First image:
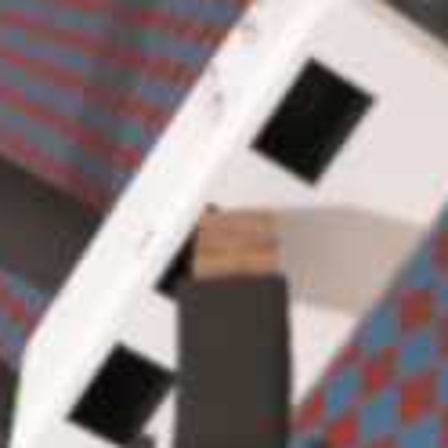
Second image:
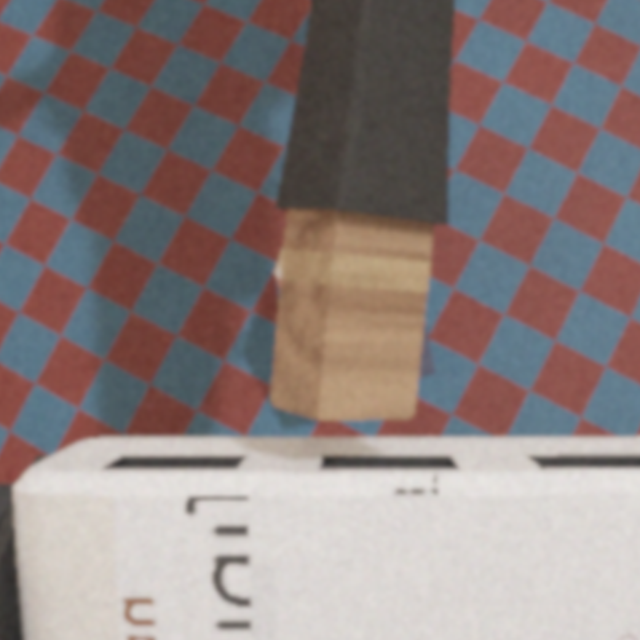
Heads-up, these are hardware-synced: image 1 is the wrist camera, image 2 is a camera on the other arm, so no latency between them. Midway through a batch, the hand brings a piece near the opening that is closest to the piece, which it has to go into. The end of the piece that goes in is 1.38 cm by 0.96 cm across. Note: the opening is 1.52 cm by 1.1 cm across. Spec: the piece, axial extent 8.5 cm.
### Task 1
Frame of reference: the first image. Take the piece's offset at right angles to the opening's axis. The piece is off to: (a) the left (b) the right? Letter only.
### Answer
b

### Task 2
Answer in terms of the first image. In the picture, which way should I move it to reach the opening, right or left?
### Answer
left

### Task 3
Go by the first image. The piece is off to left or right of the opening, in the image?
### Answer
Right

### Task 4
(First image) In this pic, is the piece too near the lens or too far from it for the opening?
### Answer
Too near

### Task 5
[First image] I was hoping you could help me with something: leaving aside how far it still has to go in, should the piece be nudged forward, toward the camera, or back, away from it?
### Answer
back

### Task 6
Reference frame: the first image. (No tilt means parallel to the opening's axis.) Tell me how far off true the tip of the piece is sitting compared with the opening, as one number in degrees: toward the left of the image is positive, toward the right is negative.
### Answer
-6°

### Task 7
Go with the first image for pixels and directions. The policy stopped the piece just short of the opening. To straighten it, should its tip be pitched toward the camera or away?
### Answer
Its tip should be pitched away from the camera.

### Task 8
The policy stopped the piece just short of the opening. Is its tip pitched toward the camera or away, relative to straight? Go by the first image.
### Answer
Its tip is pitched toward the camera.

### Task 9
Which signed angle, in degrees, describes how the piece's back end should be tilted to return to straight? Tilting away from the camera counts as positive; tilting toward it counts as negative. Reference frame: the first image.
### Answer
-2°

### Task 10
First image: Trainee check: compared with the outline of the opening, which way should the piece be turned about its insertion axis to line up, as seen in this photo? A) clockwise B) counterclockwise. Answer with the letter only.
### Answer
A
